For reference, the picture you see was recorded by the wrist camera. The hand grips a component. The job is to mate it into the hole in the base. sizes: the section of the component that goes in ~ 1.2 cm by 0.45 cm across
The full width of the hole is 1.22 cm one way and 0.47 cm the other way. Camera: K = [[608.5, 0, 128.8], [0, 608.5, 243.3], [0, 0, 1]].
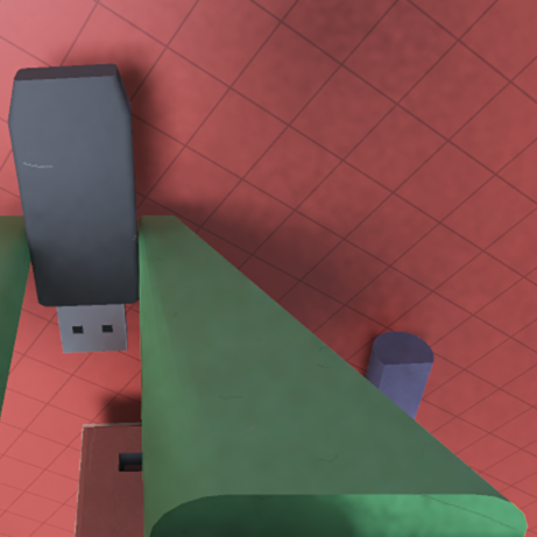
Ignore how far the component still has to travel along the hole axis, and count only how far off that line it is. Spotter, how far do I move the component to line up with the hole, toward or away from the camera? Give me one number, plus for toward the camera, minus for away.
+2 mm
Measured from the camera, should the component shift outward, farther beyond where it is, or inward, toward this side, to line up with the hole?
Inward
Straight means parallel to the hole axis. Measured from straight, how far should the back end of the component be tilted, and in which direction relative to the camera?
4°, toward the camera
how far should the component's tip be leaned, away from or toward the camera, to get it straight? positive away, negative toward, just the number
+4°
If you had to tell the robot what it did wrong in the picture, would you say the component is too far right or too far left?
I'd say it's too far left.
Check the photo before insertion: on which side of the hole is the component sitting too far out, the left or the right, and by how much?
The left, 8 mm
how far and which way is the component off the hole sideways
8 mm left
